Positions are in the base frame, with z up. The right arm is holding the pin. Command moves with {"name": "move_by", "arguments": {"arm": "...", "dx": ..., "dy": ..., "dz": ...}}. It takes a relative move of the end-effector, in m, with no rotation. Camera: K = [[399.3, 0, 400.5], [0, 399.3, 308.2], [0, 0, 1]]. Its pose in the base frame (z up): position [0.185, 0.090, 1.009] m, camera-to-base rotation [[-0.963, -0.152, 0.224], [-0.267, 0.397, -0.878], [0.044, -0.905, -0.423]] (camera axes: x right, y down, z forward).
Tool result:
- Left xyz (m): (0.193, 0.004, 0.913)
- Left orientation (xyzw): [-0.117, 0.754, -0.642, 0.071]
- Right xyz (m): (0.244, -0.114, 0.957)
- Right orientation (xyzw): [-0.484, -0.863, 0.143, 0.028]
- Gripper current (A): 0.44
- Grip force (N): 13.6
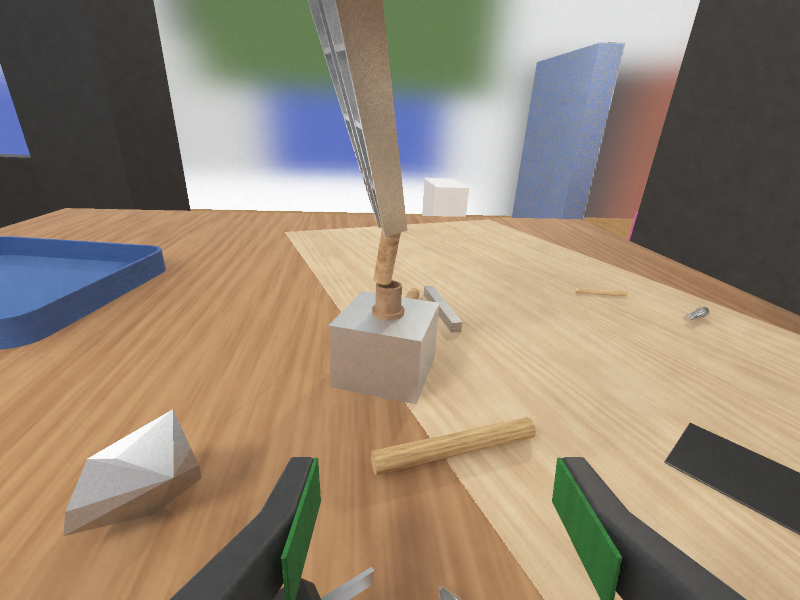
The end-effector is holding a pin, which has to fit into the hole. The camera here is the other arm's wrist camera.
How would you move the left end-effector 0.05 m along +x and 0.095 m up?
{"name": "move_by", "arguments": {"arm": "left", "dx": 0.050, "dy": 0.000, "dz": 0.095}}
